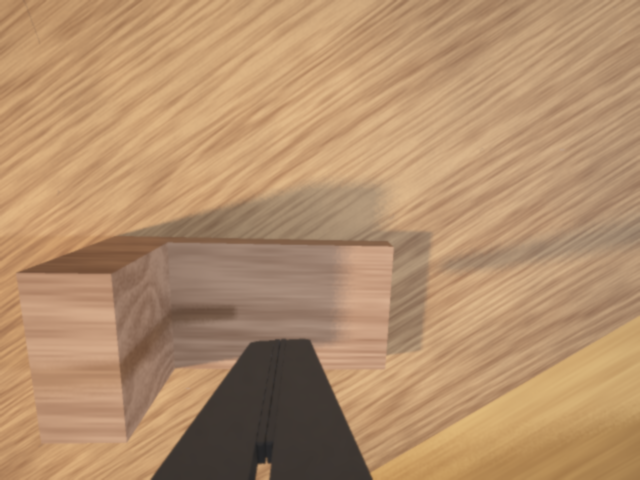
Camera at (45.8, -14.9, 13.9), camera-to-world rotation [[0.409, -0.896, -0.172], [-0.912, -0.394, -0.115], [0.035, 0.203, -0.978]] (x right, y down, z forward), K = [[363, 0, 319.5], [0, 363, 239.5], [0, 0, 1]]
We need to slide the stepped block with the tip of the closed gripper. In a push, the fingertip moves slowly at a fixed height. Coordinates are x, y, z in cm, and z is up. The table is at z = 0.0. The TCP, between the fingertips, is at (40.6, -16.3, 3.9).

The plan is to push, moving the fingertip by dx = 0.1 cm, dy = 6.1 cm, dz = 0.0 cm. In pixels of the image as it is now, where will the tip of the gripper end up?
(80, 263)

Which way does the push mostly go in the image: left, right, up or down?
left

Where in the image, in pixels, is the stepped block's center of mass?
(195, 314)

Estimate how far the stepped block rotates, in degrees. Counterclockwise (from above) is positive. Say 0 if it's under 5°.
16
